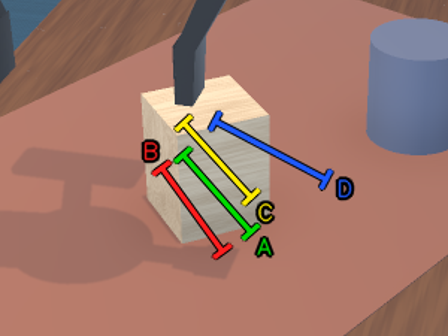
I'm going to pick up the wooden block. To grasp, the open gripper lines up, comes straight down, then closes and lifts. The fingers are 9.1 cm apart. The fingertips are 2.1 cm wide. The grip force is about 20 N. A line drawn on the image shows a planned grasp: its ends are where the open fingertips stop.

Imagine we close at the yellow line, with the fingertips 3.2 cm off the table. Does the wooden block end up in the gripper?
Yes.
